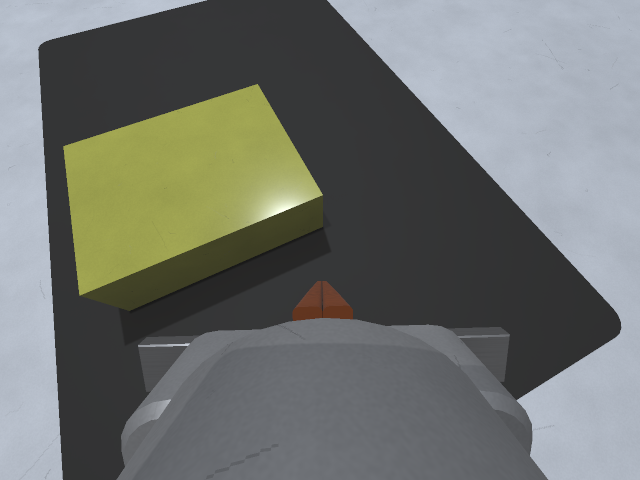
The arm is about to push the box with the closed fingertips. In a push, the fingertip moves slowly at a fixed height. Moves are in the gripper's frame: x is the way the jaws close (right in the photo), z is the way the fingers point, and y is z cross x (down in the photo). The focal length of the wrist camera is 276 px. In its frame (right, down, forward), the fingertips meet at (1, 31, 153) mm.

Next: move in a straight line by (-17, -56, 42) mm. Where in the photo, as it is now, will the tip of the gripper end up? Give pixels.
(293, 192)

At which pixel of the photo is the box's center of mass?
(198, 188)

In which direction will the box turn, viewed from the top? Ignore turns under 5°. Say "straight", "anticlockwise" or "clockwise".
anticlockwise

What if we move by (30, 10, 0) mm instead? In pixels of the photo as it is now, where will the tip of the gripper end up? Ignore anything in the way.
(377, 311)
